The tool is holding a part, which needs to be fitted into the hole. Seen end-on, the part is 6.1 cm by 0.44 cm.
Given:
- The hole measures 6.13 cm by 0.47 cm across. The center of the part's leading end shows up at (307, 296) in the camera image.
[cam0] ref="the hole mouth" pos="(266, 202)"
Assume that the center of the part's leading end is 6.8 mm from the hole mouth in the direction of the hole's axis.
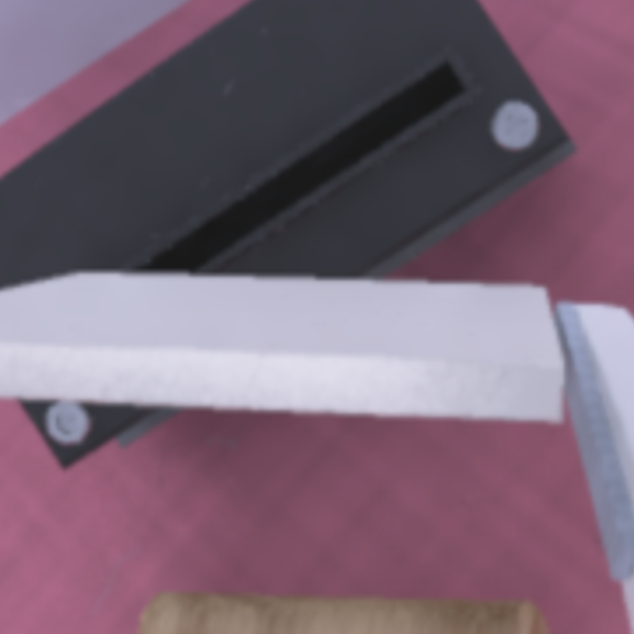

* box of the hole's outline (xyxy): [74, 60, 467, 340]
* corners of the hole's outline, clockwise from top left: (74, 311), (447, 60), (467, 90), (93, 340)
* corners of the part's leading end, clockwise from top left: (81, 273), (544, 286), (543, 321), (81, 305)
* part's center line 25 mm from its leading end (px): (276, 313)
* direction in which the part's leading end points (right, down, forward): [0.18, -0.12, 0.98]
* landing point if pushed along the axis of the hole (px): (313, 292)
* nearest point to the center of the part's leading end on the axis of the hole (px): (258, 203)
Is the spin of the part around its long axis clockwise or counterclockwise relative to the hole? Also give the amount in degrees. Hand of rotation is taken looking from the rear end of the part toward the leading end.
35° clockwise
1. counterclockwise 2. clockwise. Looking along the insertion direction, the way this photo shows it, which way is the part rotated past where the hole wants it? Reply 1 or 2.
2
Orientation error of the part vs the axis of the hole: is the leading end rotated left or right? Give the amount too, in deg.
1° right
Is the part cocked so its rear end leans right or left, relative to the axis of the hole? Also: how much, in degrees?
1° left
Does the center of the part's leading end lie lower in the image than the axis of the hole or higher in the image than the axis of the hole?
lower
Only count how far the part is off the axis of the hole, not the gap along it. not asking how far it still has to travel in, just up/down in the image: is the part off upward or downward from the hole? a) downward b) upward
a
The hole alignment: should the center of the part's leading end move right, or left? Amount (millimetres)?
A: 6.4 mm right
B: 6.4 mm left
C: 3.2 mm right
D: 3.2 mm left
B
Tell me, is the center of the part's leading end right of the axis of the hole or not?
yes
